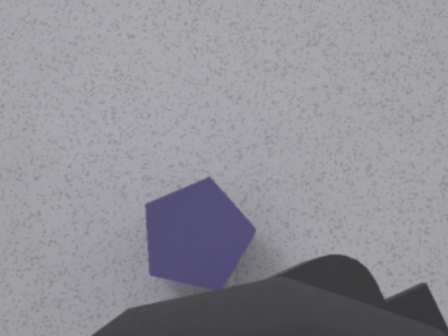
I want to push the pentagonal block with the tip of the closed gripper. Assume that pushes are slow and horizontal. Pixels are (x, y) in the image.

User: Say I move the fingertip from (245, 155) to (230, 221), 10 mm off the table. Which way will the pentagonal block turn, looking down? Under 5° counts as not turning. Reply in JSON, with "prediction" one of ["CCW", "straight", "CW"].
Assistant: {"prediction": "CW"}
